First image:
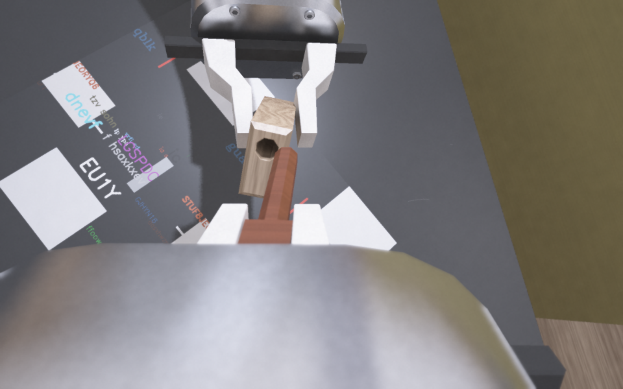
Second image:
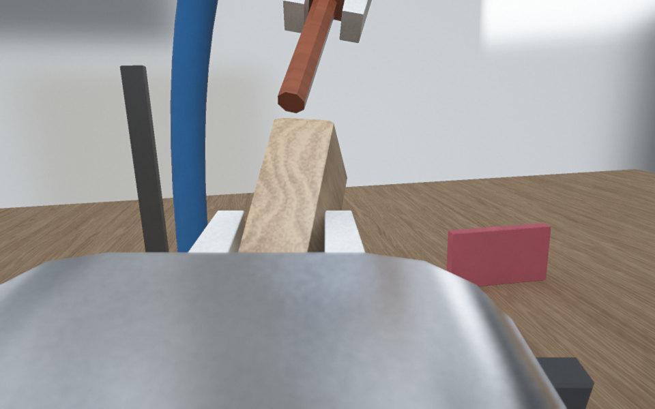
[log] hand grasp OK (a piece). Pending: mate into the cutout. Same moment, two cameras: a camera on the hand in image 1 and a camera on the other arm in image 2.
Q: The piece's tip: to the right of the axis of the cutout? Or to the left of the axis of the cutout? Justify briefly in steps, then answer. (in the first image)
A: Tip at (286, 157), cutout at (266, 149)
Gap along the axis ≈ 8.9 mm
Pushed straight in, it lands at (287, 149)
Its miss has a component of 20.2 px to the right
Scale that way ≈ 2.63 px/mm
Offset = 20.2 / 2.63 = 7.7 mm
So: right
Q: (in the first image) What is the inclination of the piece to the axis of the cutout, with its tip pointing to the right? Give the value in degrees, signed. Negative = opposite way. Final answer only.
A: 0
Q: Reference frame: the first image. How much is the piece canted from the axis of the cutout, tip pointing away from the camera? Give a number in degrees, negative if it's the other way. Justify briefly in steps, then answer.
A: If it were straight, the piece would be seen about 19° from end-on
It's seen about 27° from end-on
Its back end leans 27 - 19 = 8° further from the camera, so its tip points nearer to the camera
So: -8
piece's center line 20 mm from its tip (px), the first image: (280, 184)
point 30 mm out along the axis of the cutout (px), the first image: (257, 178)
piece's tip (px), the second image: (291, 102)
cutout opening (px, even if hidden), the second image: (311, 133)
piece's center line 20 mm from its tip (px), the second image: (307, 57)
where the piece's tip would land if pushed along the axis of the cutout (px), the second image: (284, 128)
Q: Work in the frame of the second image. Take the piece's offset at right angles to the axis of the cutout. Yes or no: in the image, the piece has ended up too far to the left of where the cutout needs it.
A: Yes
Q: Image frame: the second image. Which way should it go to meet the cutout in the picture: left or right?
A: Right
